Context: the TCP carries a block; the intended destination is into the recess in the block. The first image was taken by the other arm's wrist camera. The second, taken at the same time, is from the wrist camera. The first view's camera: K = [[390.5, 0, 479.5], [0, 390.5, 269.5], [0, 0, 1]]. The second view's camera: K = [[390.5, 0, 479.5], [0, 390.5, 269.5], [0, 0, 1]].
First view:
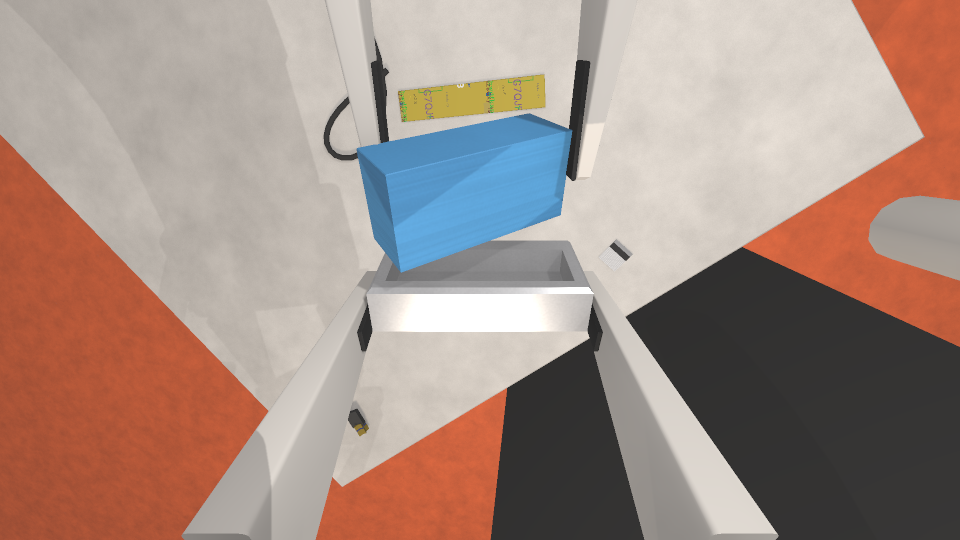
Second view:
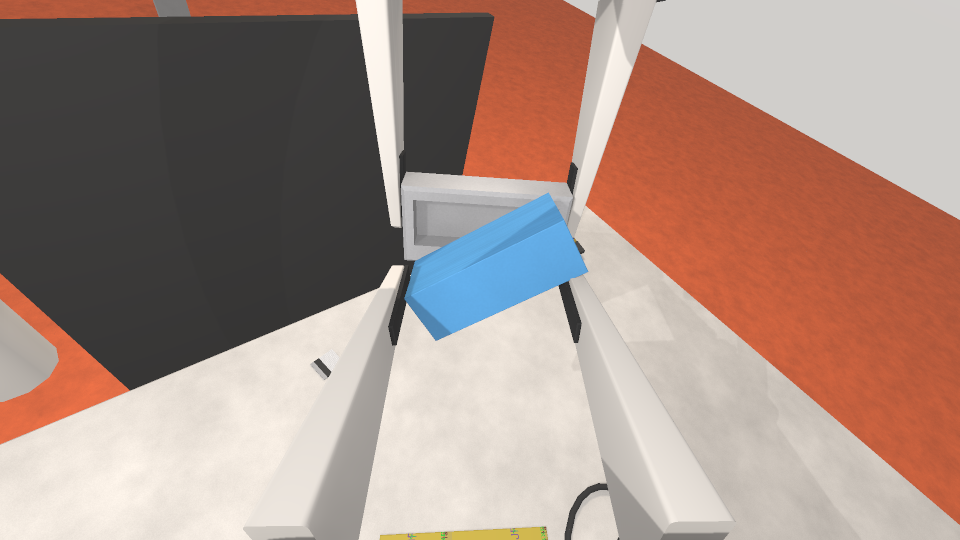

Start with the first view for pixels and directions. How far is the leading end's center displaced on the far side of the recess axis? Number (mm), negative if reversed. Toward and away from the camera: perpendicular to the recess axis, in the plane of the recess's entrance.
2.2
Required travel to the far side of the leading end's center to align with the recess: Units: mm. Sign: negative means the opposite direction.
-2.2
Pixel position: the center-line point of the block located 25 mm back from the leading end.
(470, 152)
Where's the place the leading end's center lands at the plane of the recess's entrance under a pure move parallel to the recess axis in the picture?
(471, 261)
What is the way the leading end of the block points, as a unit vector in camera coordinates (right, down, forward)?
[0.00, 0.79, 0.61]
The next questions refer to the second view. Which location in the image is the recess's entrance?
(484, 227)
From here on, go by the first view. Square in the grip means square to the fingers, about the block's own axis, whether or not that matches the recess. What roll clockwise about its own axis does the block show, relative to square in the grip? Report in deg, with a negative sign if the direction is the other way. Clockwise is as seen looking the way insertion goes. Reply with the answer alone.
-27
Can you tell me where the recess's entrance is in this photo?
(480, 264)
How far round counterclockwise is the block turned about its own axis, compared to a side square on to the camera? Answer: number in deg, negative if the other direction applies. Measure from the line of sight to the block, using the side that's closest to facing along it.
31
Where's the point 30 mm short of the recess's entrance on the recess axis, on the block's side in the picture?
(480, 177)
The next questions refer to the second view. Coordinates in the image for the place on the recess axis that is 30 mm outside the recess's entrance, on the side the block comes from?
(485, 269)
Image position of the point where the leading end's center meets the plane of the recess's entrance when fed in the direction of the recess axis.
(490, 232)
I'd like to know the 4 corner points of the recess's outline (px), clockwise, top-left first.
(412, 199), (559, 209), (550, 253), (414, 245)
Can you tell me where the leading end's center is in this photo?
(491, 249)
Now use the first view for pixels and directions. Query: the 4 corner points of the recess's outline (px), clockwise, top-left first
(397, 249), (562, 249), (574, 280), (385, 280)
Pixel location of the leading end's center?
(471, 226)
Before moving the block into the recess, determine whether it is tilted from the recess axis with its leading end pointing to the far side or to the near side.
far side
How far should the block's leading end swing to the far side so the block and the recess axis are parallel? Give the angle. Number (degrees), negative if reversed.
-8
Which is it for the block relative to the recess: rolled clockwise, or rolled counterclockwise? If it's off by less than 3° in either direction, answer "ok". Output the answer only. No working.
counterclockwise
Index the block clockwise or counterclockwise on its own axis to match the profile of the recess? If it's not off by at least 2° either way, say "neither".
clockwise
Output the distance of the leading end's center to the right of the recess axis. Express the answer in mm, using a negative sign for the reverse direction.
-2.8
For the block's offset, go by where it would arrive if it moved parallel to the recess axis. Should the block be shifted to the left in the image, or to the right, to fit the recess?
It should be shifted to the right.
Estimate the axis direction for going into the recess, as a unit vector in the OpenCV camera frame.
[0.00, 0.87, 0.50]
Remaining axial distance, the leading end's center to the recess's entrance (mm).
12.9 mm
